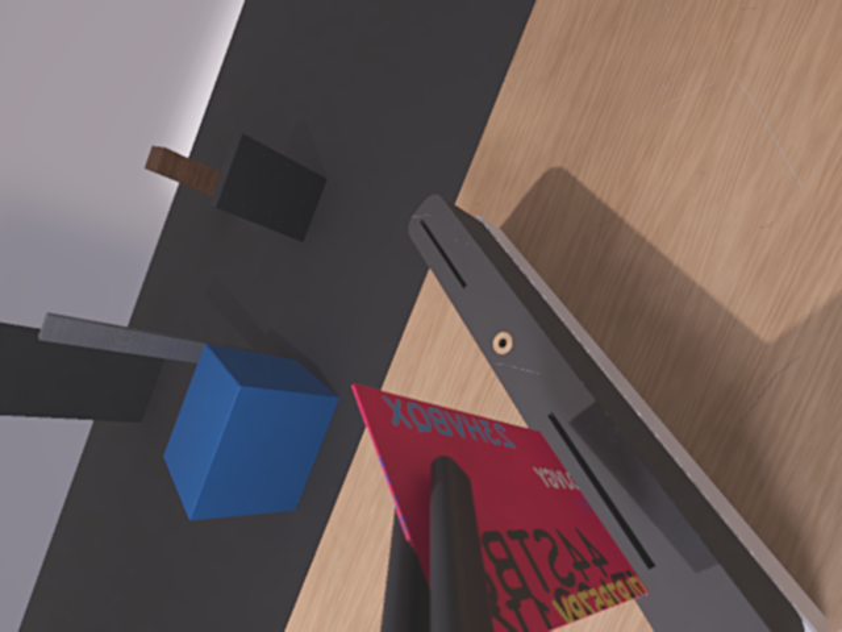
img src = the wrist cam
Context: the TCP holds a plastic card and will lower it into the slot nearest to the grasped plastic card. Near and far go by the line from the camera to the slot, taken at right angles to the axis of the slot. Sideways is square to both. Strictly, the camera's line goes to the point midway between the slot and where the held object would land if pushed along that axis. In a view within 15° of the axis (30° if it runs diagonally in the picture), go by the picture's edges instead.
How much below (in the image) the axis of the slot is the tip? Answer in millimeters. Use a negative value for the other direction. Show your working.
Tip at [586, 502], slot at [595, 482]
Gap along the axis ≈ 11.4 mm
Pushed straight in, it lands at [600, 499]
Its miss has a component of 18.2 px toward the bottom of the picture
Scale that way ≈ 3.28 px/mm
Offset = 18.2 / 3.28 = 5.5 mm
Answer: 5.5
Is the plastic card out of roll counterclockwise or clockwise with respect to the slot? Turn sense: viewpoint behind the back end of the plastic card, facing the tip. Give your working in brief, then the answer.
Across its tip, its midline runs from [541, 435] to [644, 587]
Matched to the slot, that would run from [544, 432] to [640, 590]
So it's rolled about 3° counterclockwise
Answer: Counterclockwise
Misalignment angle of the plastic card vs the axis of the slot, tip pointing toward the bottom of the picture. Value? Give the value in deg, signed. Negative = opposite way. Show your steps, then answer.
Tip at [586, 502]
50 mm back along its center line: [500, 498]
If it were straight, that would be at [500, 517]
The difference has a component of 18.3 px toward the top of the picture
At about 4.63 px/mm, that's 18.3 / 4.63 = 4.0 mm
Its back end leans asin(4.0 / 50) = 5° that way, so its tip points toward the bottom of the picture
Answer: 5
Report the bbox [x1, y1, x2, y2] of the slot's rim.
[547, 411, 656, 570]
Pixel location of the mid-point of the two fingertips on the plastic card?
[433, 486]
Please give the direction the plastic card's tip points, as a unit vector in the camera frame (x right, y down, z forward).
[0.67, 0.30, 0.67]
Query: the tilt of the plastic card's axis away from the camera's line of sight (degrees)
23
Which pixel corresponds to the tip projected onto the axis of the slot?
[581, 483]
